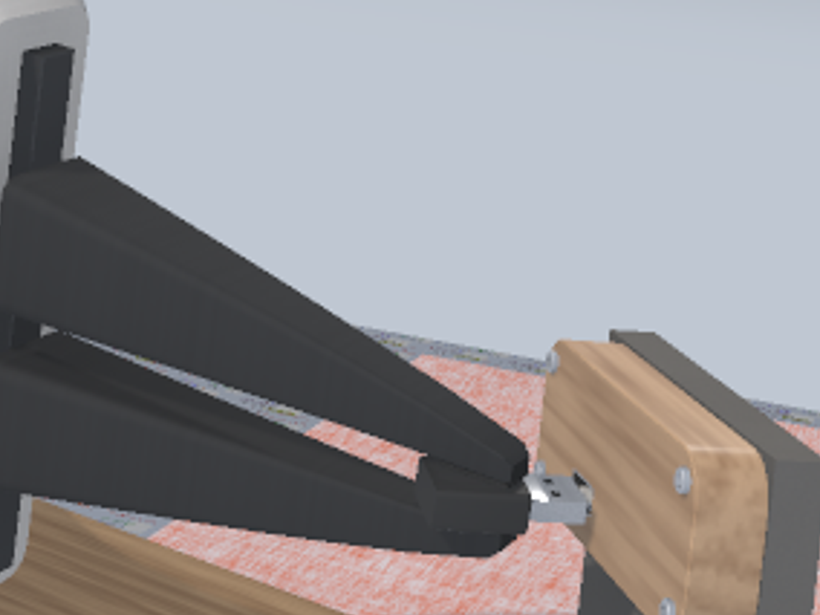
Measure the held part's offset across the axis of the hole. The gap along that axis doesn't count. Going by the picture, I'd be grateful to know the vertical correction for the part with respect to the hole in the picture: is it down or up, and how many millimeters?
Up, 1.5 mm

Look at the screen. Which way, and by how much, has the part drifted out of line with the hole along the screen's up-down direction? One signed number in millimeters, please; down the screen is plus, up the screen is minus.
+1.5 mm

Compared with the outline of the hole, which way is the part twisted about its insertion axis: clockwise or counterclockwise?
It's twisted clockwise.

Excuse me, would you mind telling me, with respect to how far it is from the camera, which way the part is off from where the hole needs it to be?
Too near the camera

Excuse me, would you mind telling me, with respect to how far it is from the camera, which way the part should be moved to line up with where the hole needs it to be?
Farther from the camera
